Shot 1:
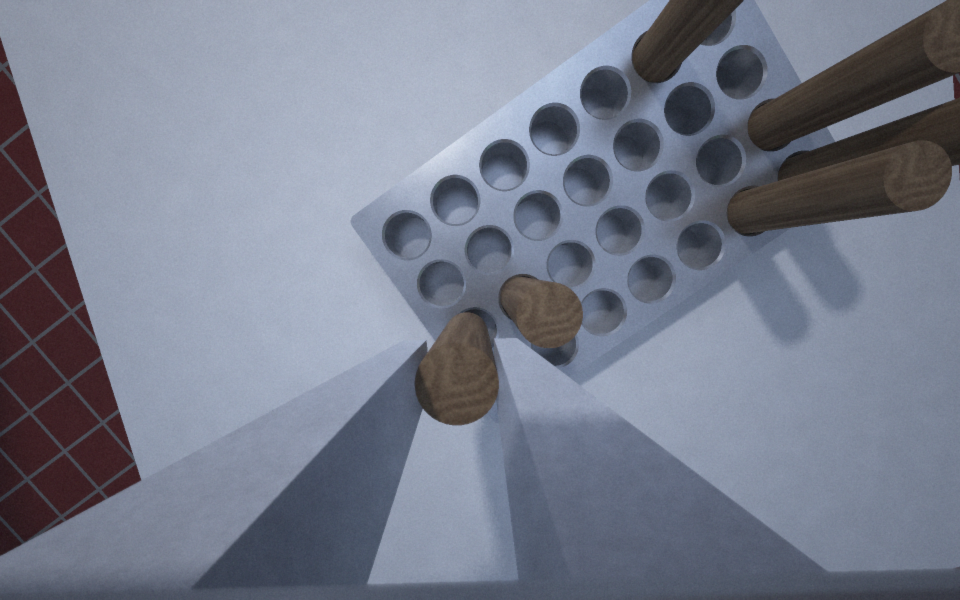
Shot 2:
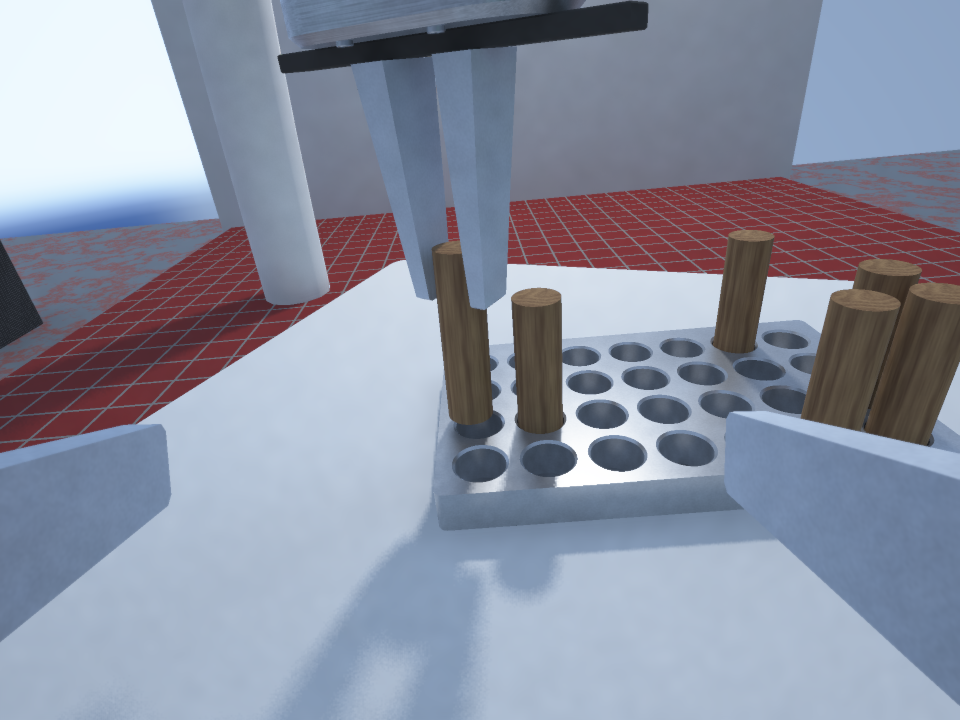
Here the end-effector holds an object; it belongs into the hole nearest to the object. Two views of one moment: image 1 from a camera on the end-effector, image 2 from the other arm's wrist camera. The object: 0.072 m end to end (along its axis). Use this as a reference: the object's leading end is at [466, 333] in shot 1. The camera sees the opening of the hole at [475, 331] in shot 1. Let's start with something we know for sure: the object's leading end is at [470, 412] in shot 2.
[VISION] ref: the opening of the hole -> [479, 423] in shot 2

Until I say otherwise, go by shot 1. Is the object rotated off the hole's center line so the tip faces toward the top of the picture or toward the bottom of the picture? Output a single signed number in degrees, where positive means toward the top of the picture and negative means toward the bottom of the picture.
-2
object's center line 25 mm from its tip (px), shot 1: [464, 344]
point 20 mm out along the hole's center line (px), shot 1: [474, 340]
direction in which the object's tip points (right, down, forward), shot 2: [0.06, 0.89, 0.44]
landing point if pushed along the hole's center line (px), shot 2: [471, 421]
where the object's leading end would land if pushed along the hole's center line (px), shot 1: [466, 331]
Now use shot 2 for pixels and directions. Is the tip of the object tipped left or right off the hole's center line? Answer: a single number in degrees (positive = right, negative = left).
-1
